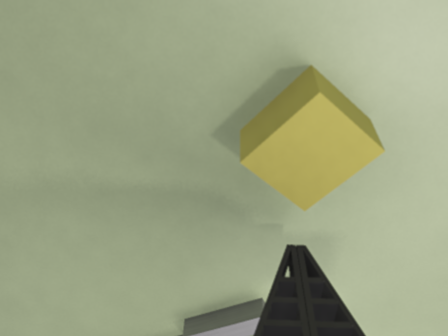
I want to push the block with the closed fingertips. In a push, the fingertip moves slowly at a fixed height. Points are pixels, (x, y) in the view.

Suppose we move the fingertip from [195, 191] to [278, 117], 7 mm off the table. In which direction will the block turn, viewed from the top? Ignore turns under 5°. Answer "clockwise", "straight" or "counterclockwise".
clockwise
